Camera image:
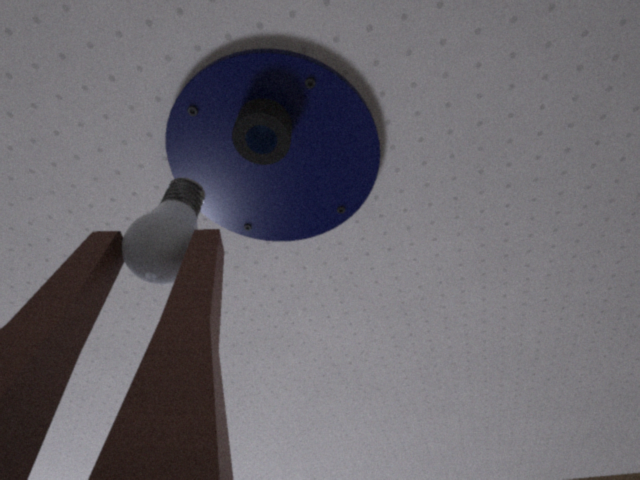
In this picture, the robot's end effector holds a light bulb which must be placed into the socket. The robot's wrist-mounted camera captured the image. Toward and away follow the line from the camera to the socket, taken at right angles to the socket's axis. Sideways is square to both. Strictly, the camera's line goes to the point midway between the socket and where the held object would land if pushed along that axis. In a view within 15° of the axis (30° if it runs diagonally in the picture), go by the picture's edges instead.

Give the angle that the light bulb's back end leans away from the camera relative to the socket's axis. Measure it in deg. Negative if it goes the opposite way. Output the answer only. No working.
+4
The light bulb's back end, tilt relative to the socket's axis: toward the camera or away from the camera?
away
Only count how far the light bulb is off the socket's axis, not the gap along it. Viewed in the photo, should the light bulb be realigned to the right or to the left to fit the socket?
Right
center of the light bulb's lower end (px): (187, 191)
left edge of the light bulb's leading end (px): (169, 185)
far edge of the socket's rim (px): (256, 152)
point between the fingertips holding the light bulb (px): (161, 239)
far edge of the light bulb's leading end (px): (184, 203)
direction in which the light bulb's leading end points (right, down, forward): [0.03, -0.71, 0.70]
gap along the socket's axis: 39.1 mm
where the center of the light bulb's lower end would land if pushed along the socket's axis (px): (211, 134)
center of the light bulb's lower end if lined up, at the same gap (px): (249, 197)
